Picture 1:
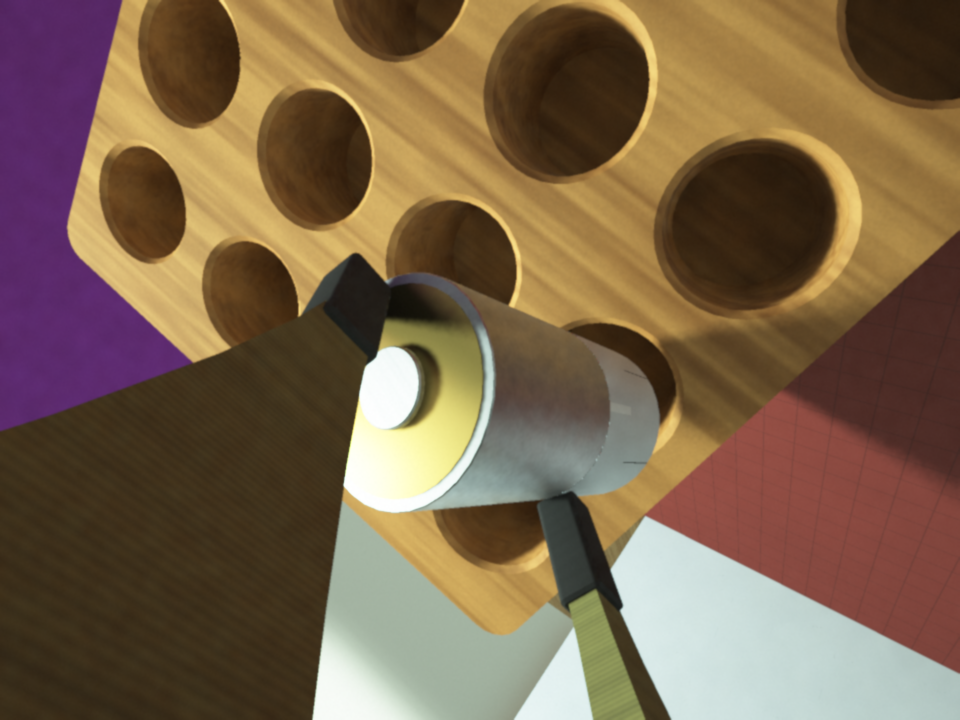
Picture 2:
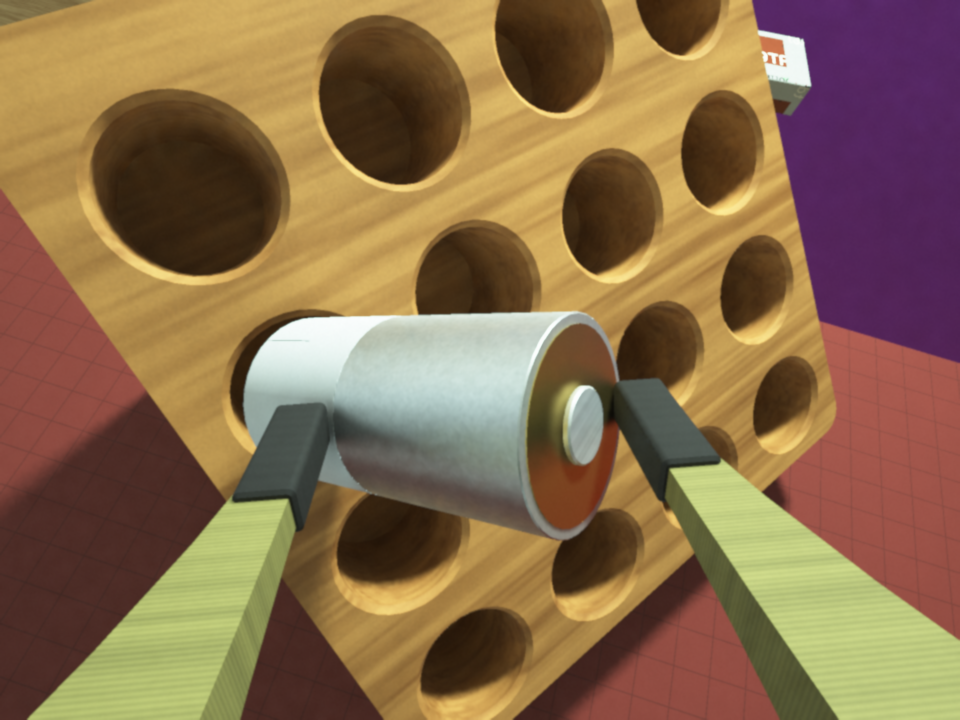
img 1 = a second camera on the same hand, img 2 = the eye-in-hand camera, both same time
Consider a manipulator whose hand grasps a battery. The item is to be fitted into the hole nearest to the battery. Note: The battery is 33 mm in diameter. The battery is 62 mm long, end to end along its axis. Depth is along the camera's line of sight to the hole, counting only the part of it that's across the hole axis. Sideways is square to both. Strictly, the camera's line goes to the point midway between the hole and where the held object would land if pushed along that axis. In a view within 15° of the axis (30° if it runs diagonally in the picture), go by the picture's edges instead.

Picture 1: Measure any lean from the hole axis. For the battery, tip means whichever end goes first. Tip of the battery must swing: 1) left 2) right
1
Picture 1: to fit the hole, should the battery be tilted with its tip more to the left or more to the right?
left
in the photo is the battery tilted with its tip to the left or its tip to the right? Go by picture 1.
right
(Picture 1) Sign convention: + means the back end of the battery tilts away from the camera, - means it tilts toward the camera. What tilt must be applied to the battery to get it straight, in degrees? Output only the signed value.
+15
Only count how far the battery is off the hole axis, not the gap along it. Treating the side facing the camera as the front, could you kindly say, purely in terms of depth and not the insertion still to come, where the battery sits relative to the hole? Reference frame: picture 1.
Behind it
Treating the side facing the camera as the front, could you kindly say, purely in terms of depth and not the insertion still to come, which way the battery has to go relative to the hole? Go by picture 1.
Toward the front
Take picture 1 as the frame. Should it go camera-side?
Yes.
